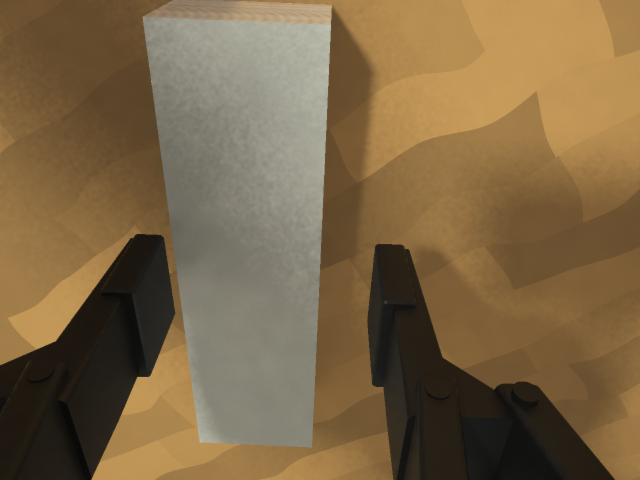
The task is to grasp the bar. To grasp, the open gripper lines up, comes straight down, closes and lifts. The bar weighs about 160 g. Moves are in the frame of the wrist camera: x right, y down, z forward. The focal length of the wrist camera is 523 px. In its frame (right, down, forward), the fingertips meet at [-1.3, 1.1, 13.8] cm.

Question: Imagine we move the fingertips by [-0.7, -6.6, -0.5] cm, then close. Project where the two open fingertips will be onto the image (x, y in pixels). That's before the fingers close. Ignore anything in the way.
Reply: [136, 17] and [344, 25]

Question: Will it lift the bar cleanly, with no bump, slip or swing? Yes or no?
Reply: Yes
